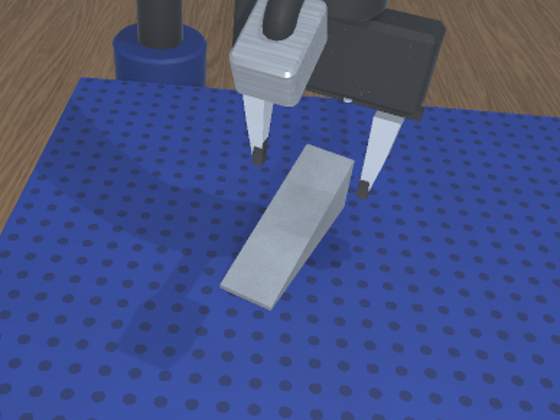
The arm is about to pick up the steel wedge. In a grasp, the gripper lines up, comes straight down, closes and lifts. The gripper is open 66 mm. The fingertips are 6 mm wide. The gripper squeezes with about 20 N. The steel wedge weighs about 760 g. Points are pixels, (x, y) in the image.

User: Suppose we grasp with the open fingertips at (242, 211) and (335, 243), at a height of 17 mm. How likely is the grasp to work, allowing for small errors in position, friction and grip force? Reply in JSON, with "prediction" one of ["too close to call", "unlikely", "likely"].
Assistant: {"prediction": "too close to call"}
